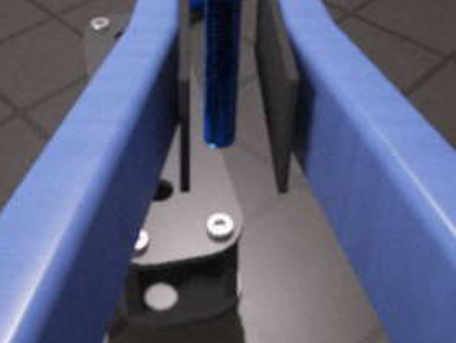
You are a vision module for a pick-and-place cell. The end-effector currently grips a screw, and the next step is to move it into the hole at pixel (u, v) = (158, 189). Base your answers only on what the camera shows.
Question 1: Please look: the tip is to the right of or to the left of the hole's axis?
Right
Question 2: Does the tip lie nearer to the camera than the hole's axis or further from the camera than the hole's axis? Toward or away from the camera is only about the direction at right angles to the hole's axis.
Nearer
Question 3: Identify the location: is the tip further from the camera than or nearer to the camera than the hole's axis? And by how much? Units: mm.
Nearer, 14.4 mm
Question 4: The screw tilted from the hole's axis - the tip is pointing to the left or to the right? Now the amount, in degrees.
Left, 2°
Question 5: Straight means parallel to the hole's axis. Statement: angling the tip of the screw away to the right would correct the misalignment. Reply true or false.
true
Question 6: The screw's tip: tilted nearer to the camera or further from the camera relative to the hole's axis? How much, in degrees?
Nearer, 3°
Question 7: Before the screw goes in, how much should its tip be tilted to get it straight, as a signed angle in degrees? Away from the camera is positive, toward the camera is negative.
+3°
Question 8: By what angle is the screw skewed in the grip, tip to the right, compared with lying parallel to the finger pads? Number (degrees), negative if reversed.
0
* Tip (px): (219, 138)
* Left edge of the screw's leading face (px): (203, 139)
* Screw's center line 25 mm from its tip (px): (223, 17)
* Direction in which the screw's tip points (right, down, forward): [0.02, 0.85, 0.52]
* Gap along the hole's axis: 28.4 mm
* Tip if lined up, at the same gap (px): (150, 91)
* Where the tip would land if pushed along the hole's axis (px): (220, 240)
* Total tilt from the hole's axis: 4°
